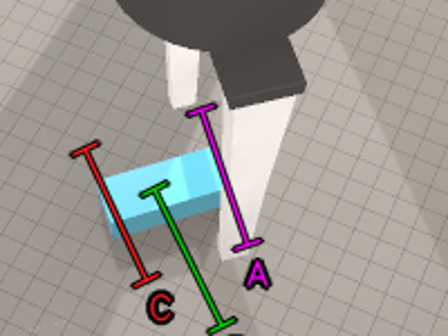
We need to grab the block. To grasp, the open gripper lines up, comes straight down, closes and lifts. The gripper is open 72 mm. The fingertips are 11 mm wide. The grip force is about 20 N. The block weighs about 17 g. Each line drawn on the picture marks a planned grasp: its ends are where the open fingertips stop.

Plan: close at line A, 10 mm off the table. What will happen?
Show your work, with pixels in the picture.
Open fingertips: (201, 110) and (247, 245)
Way in: clear.
The fingers overlap it by 5 mm from their tips.
Width at the pads: 21 mm
Once gripped, the pads press on it head-on.
Weight: about 17 g
Center of mass: (162, 192), 26 mm horizontally from the middle of where it's gripped
The pads can hold that.
Answer: It's held firmly, and lifts cleanly.
